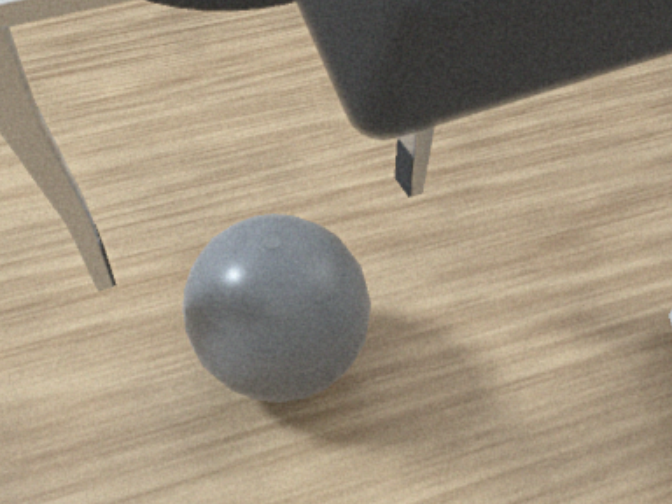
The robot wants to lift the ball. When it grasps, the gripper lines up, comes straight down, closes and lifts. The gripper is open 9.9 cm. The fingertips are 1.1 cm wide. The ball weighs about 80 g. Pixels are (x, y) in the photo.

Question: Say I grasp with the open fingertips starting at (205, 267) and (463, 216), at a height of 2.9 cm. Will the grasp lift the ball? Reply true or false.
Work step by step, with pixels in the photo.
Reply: Way in: a finger hits the ball at (204, 256).
Answer: false
